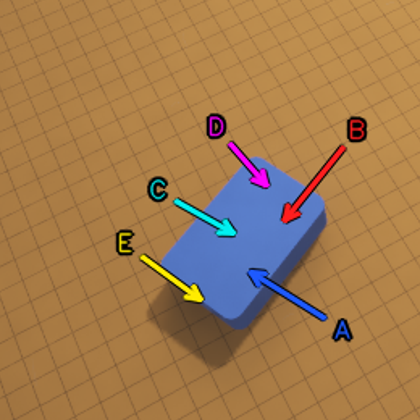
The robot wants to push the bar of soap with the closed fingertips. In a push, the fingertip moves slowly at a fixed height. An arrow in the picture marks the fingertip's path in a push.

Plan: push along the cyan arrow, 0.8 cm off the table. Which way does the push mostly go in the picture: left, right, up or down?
right

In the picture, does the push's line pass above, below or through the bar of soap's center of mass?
Through it

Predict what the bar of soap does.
It slides along with almost no turn.
